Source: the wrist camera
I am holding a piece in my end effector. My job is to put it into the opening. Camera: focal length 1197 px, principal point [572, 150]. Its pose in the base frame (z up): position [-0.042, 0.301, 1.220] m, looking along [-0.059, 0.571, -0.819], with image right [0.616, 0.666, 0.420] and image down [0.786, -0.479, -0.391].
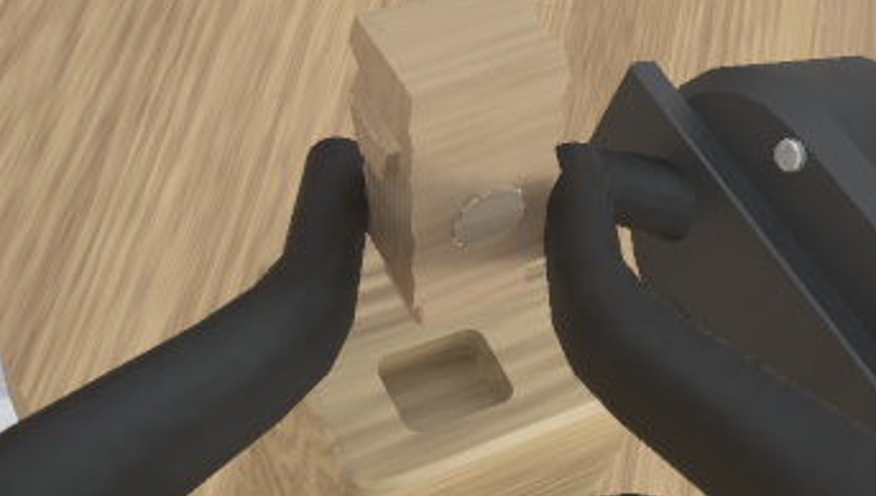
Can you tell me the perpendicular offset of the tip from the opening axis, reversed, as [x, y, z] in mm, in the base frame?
[0.7, 2.5, 0.0]
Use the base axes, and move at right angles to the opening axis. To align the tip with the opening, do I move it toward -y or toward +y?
+y
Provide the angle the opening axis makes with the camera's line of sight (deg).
34
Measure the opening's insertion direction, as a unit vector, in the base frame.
[0.34, -0.09, -0.94]
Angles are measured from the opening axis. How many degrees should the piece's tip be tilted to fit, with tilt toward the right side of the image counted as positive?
-9°
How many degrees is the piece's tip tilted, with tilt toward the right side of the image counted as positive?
9°
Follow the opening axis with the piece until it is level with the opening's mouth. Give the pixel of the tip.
[422, 388]
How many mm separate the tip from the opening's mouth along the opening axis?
18.0 mm
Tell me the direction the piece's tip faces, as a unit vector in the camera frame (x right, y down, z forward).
[-0.08, 0.70, 0.71]
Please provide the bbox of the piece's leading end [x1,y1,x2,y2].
[384, 230, 524, 329]
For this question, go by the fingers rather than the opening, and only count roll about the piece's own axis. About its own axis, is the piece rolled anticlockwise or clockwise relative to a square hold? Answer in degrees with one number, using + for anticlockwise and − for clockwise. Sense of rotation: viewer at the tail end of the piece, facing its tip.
+27
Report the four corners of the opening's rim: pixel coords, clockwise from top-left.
[371, 360], [477, 325], [519, 396], [410, 437]
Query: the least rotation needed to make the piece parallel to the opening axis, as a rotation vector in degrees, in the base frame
[-5, 7, -3]
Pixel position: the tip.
[454, 278]
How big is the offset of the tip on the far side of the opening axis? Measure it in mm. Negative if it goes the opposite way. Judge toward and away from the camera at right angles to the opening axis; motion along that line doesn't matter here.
-1.8
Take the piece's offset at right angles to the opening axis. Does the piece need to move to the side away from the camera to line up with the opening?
Yes
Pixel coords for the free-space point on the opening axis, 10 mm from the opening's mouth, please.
[463, 320]
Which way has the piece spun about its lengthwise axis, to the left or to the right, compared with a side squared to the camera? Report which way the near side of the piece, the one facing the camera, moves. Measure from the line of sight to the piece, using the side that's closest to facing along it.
right
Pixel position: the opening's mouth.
[445, 378]
